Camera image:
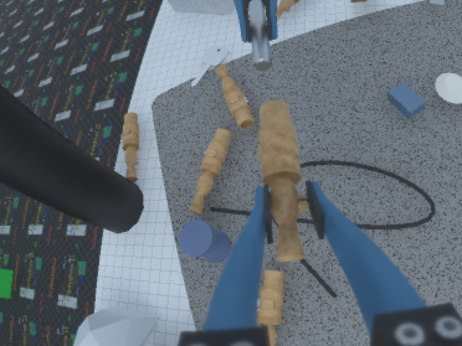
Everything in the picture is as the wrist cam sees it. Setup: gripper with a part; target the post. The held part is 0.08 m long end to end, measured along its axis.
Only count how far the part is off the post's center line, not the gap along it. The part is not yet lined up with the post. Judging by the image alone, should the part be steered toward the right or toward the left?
Toward the left
